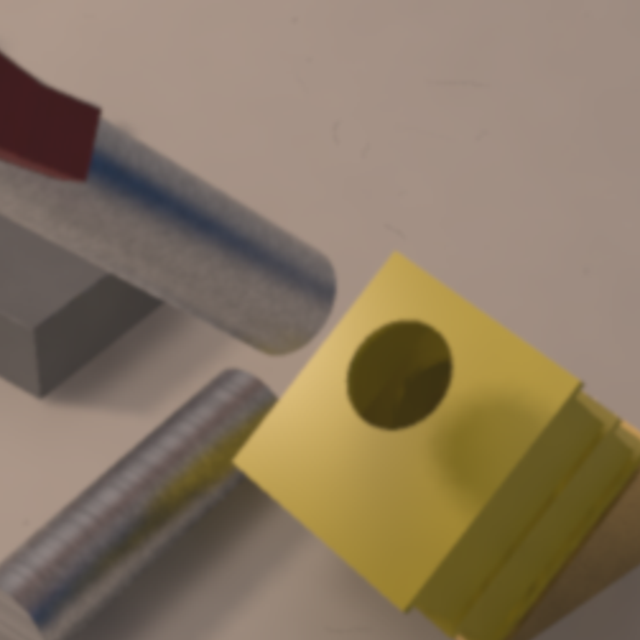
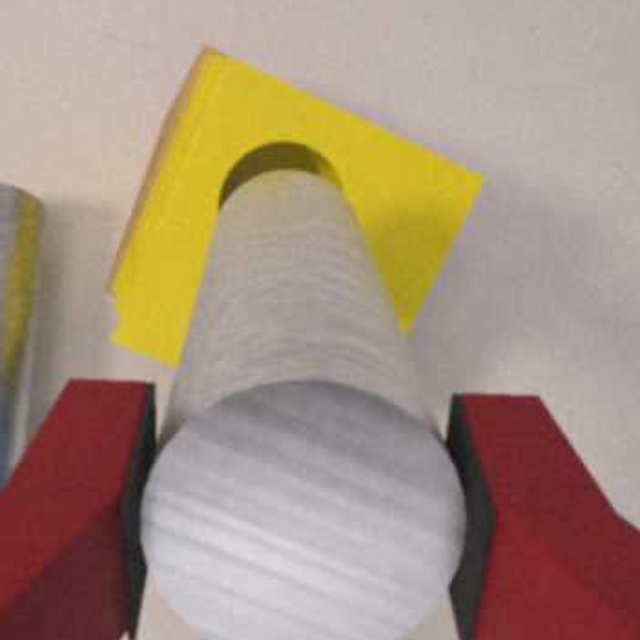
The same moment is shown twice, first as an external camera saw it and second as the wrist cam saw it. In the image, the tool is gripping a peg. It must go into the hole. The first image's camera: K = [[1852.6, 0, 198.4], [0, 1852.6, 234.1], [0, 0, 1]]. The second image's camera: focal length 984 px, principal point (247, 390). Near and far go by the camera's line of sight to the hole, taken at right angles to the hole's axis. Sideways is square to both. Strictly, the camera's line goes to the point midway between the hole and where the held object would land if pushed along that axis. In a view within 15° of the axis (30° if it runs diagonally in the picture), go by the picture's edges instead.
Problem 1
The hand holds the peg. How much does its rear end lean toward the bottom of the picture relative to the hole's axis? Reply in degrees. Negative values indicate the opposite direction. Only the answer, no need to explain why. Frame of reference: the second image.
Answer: 2
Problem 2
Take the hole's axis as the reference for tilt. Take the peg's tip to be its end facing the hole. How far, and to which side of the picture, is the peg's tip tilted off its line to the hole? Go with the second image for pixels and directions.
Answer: 9° to the right
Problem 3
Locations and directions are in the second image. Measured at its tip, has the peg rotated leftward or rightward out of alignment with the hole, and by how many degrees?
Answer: Rightward, 9°
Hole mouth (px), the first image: (398, 374)
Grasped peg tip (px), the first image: (288, 300)
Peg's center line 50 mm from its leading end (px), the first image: (147, 219)
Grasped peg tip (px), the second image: (287, 246)
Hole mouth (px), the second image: (282, 207)
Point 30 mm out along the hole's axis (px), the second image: (306, 231)
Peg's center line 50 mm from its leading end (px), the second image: (291, 334)
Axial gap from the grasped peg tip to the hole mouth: 46.8 mm
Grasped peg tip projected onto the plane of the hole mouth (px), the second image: (252, 205)
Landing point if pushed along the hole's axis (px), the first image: (376, 368)
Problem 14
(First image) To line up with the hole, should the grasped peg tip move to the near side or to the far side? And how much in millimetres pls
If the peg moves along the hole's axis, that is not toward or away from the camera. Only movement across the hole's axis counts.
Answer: Near side, 6.4 mm
